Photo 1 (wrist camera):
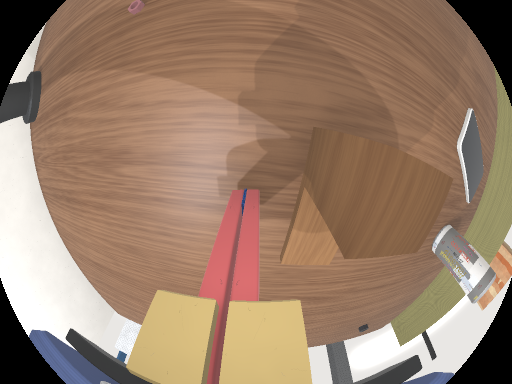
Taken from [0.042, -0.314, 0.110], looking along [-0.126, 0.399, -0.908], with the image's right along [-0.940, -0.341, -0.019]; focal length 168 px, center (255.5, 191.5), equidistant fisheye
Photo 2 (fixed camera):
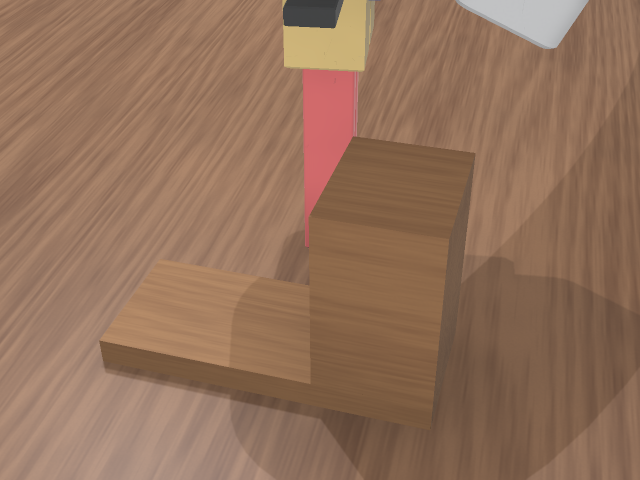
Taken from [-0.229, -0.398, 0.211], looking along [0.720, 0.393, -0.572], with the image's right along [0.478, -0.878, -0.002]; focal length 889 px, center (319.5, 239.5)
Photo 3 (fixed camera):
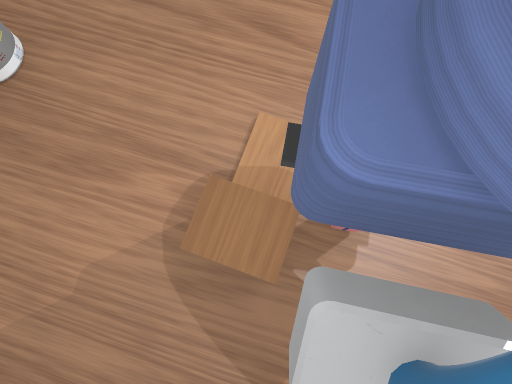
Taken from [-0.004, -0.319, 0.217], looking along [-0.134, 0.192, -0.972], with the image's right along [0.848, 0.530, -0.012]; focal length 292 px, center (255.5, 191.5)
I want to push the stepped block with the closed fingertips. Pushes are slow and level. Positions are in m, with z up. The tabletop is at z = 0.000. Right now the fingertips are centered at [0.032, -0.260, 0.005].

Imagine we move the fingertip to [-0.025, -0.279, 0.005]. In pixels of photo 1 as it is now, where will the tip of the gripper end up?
[326, 202]

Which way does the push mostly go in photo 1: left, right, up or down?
right

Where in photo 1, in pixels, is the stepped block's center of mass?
[354, 193]

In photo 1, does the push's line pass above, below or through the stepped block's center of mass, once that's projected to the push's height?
Below it

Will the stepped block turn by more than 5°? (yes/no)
yes
